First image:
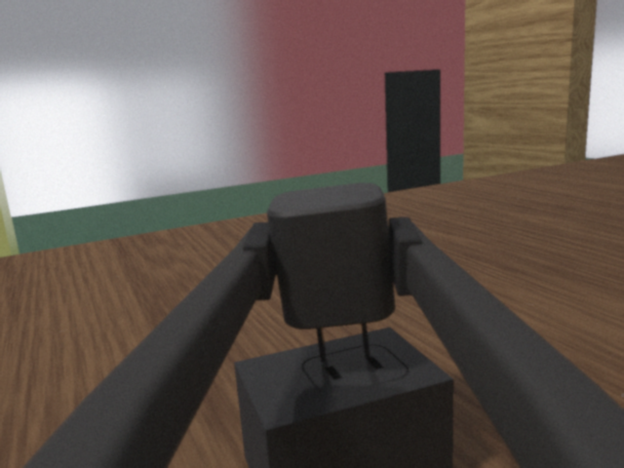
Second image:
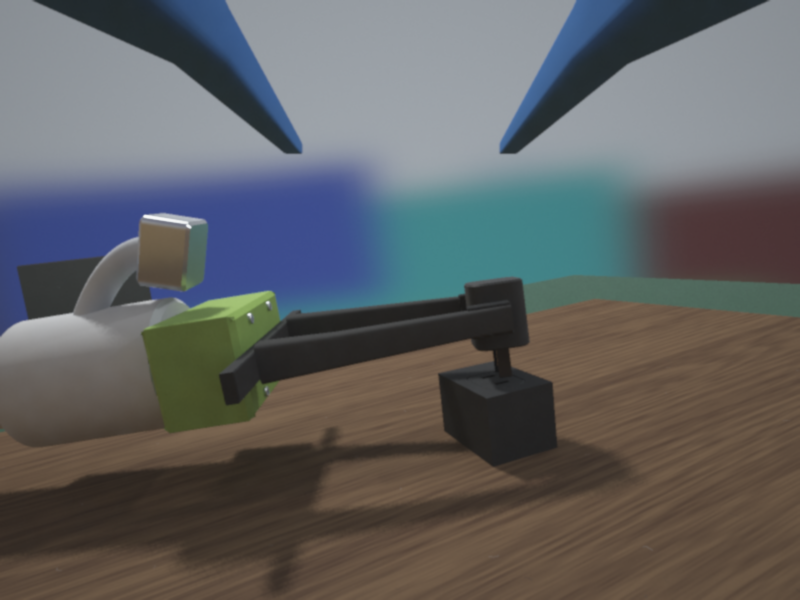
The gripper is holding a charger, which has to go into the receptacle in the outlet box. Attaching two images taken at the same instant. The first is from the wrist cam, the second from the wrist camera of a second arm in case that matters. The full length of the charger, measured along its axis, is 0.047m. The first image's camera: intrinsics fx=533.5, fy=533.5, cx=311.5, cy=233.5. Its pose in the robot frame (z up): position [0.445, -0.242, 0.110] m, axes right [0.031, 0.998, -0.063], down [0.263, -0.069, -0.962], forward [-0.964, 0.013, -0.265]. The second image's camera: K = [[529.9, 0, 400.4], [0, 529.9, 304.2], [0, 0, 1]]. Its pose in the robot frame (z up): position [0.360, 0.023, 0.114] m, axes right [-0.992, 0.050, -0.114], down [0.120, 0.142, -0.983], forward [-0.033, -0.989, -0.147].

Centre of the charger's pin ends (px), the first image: [345, 354]
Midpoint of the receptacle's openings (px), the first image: [354, 367]
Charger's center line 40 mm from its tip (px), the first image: [328, 222]
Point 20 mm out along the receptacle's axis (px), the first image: [351, 301]
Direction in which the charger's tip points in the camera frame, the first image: [0.13, 0.95, 0.29]
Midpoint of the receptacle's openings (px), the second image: [494, 379]
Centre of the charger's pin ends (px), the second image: [503, 374]
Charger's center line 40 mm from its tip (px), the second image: [493, 295]
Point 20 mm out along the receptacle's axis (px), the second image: [491, 340]
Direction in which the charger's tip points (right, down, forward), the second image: [0.14, 0.99, 0.08]
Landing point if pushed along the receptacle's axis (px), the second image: [503, 377]
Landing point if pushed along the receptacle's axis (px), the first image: [345, 359]

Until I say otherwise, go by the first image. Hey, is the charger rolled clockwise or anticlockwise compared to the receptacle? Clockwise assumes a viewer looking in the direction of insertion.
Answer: Clockwise

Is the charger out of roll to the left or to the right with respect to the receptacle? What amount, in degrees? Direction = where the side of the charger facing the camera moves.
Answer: Left, 21 degrees

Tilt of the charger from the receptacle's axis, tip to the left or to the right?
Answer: Right

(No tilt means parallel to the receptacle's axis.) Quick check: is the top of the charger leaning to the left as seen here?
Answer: Yes.

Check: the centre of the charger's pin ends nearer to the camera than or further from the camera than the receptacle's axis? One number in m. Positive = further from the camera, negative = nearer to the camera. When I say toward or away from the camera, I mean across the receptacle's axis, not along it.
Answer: 0.0048

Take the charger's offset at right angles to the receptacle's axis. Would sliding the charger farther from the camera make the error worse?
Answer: Yes

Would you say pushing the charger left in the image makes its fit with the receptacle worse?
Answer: Yes

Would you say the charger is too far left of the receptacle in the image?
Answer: Yes

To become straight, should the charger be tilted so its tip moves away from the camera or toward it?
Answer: It should be tilted so its tip moves toward the camera.

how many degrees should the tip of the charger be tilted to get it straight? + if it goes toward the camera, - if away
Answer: +2°

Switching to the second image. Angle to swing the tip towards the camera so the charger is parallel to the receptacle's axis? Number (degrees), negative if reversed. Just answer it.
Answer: -3
